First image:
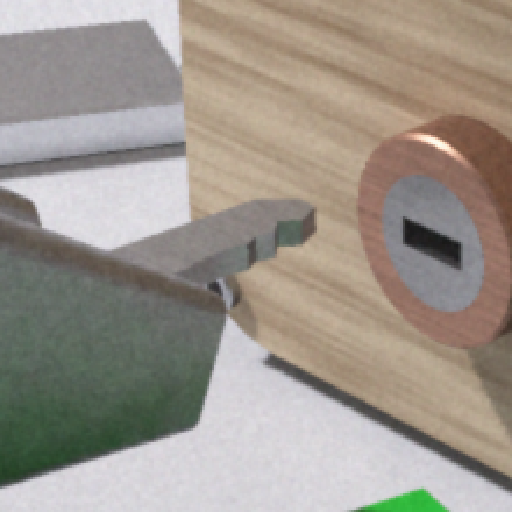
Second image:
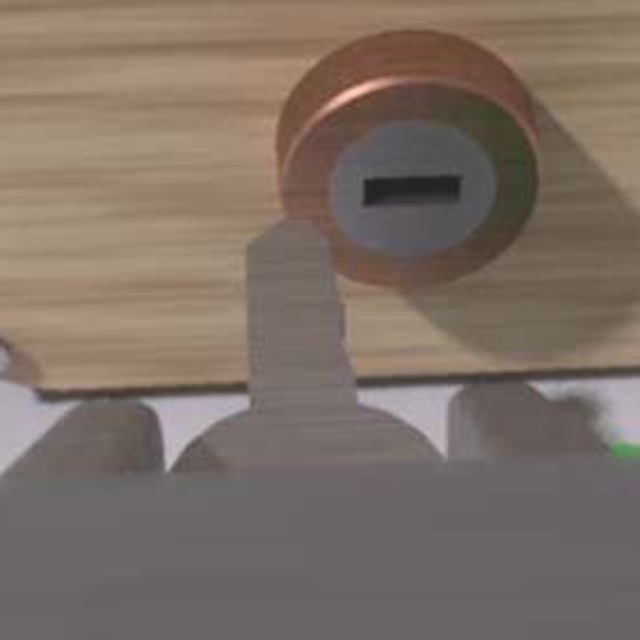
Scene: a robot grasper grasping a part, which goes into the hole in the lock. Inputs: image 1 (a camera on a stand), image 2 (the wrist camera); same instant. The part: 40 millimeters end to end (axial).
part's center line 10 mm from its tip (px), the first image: (224, 245)
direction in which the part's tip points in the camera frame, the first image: [0.65, -0.33, 0.68]
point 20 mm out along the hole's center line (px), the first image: (271, 314)
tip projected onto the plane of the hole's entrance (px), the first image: (361, 193)
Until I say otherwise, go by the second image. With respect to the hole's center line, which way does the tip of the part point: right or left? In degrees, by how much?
0.6° right
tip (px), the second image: (295, 233)
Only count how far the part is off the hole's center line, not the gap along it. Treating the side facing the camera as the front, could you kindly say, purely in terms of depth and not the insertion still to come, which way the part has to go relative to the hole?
Toward the back
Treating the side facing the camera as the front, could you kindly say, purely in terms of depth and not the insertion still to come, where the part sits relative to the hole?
In front of it
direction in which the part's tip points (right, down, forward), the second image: [-0.07, -0.76, 0.64]
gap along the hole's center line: 7 mm
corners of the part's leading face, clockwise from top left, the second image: (279, 219), (309, 218), (310, 246), (281, 247)
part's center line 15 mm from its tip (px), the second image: (301, 365)
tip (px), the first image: (307, 215)
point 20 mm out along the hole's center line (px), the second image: (435, 364)
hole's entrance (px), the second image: (412, 190)
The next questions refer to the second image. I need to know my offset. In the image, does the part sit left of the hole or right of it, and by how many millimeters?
Left of it, 9 mm
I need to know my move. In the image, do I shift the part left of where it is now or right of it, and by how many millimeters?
Right of it, 9 mm
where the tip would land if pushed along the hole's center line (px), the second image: (291, 176)
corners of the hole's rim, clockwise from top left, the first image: (403, 216), (462, 243), (462, 271), (403, 244)
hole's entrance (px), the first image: (432, 243)
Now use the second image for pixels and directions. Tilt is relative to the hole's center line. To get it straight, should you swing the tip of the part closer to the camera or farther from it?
closer
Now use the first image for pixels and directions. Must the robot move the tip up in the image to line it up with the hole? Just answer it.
no
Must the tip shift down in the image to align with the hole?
yes
